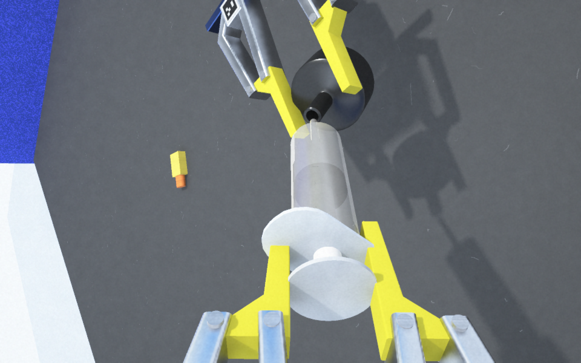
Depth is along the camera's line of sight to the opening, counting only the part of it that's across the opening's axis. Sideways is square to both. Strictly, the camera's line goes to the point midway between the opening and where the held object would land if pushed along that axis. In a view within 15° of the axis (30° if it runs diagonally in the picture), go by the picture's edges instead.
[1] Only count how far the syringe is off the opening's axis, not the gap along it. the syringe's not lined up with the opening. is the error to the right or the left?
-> to the right
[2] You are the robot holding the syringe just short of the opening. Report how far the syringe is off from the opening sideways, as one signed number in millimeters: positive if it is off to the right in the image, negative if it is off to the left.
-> +2.2 mm
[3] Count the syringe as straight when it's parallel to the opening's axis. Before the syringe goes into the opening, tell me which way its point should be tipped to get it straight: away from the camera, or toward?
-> Toward
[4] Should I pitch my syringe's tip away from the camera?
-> No.
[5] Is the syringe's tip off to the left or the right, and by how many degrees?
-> The left, 19°
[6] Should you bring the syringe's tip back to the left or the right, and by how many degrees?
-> The right, 19°
